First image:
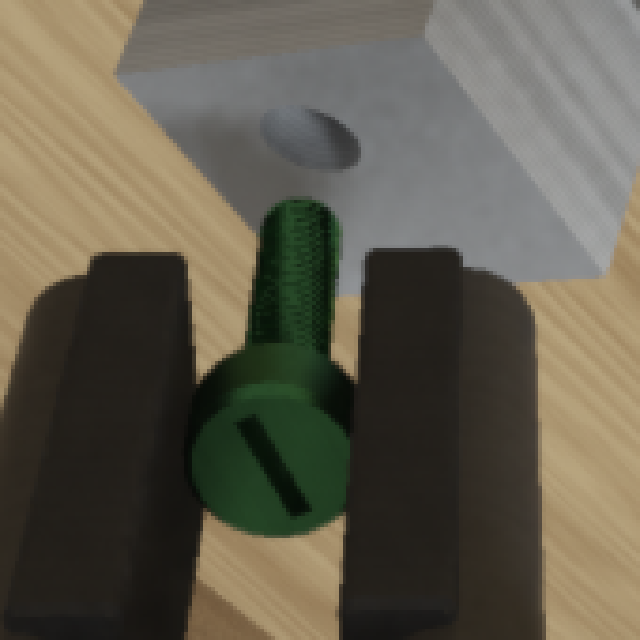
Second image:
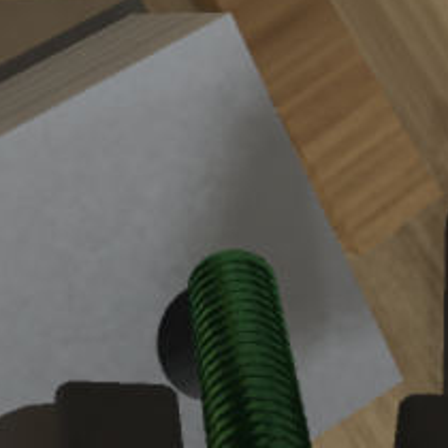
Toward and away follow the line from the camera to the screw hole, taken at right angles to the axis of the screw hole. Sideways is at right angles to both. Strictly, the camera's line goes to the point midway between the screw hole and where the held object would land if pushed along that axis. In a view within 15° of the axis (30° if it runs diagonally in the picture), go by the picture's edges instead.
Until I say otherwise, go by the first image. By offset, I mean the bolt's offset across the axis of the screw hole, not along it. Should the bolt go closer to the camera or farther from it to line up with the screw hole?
Closer

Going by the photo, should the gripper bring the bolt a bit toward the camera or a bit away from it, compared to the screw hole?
A bit toward the camera, 4 mm.

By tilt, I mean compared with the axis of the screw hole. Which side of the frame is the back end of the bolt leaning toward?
Right

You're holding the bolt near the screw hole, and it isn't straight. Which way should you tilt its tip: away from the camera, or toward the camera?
toward

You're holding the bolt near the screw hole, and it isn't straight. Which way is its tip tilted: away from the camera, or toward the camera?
away

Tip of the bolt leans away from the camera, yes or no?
Yes

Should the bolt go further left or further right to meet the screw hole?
left

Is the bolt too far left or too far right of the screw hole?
right

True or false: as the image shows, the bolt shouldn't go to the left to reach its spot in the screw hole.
False
